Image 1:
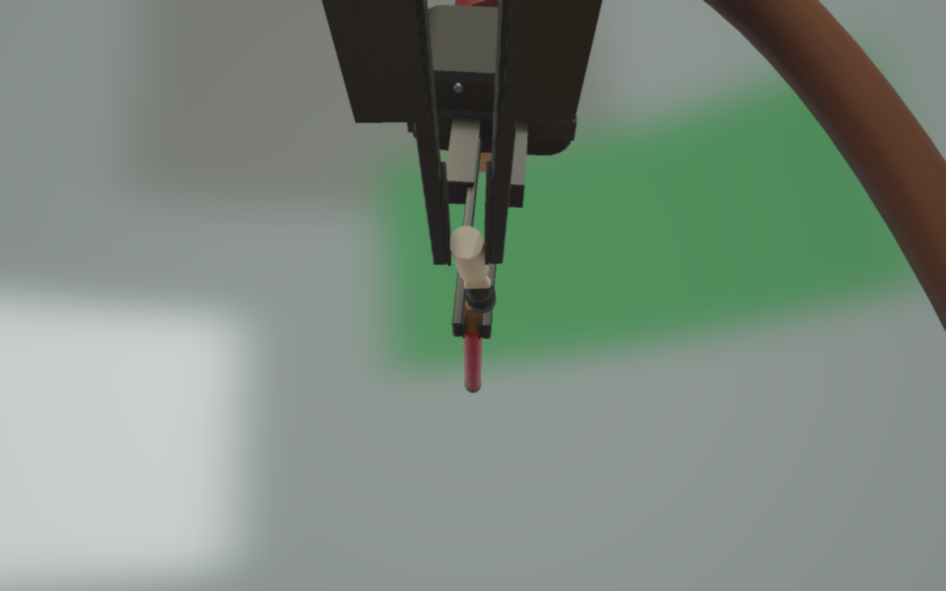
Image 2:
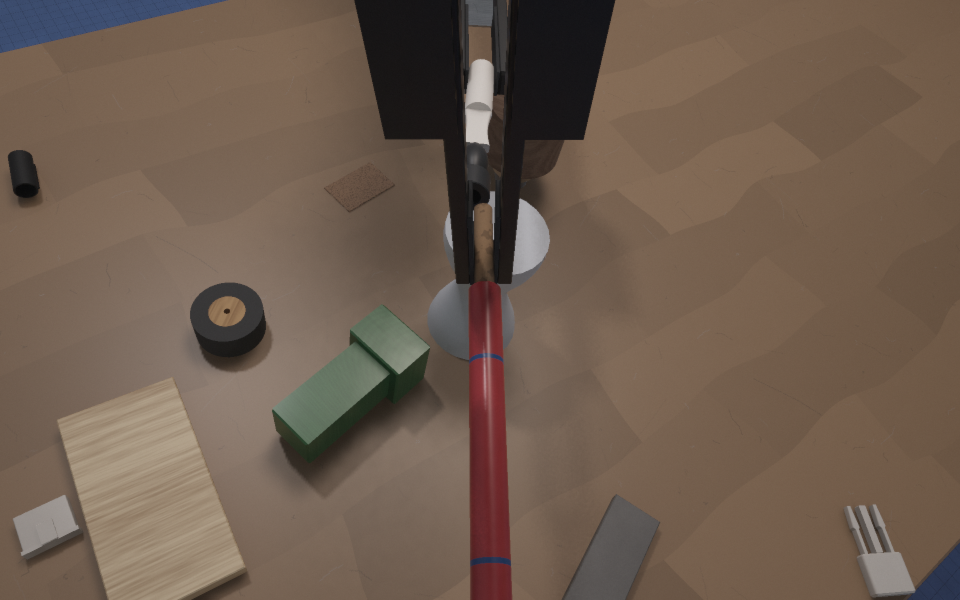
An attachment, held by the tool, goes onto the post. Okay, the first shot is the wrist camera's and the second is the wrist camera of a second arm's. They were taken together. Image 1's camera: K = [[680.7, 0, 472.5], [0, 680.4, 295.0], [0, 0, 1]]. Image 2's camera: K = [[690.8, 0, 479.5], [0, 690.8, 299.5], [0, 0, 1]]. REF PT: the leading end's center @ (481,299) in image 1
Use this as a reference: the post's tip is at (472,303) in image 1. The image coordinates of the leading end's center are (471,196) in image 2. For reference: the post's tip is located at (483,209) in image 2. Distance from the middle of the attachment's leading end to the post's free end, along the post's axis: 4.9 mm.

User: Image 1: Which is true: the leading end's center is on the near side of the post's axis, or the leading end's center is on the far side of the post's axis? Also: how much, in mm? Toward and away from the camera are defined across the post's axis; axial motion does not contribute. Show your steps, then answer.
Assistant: Image 1: leading end at (481,299), post at (472,303)
Image 2: leading end at (471,196), post at (483,209)
Let g be the gap along the axis, d the offset away from image 1's camera, and s the offset to the right in image 1
s ≈ 3.7 mm
In image 1 it looks 1.8 mm out along the axis: 0.36 g + 0.93 d - 0.02 s = 1.8
In image 2 it looks 4.0 mm out along the axis: 0.76 g + 0.65 d + 0.05 s = 4.0
Solving: g = 4.9 mm, d = 0.1 mm
Answer: 0.1 mm to the far side
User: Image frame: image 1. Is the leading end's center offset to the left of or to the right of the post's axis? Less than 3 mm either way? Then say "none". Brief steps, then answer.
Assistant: Leading end at (481,299), post at (472,303)
Gap along the axis ≈ 4.9 mm
Pushed straight on, it lands at (481,303)
Its miss has a component of 9.1 px right
Scale that way ≈ 2.45 px/mm
Offset = 9.1 / 2.45 = 3.7 mm
Answer: right
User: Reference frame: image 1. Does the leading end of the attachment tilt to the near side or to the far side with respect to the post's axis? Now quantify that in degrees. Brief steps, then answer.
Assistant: Leading end at (481,299)
50 mm back along its center line: (472,266)
If it were straight, that would be at (483,244)
The difference has a component of 20.8 px to the near side
At about 2.74 px/mm, that's 20.8 / 2.74 = 7.6 mm
Its rear end leans asin(7.6 / 50) = 9° that way, so its leading end points to the far side
Answer: 9° to the far side
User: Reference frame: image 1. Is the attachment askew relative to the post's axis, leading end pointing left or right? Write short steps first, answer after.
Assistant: Leading end at (481,299)
50 mm back along its center line: (472,266)
If it were straight, that would be at (483,244)
The difference has a component of 10.3 px left
At about 3.02 px/mm, that's 10.3 / 3.02 = 3.4 mm
Its rear end leans asin(3.4 / 50) = 4° that way, so its leading end points right
Answer: right
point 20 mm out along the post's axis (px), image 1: (472,284)
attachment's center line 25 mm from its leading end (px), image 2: (475,149)
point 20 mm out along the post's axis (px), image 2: (482,162)
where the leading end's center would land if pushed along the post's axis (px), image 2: (471,208)
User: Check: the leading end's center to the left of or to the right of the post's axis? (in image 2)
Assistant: left
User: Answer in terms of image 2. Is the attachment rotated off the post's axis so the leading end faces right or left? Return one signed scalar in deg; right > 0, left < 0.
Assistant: -3
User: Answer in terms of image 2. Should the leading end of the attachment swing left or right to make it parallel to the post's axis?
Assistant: right
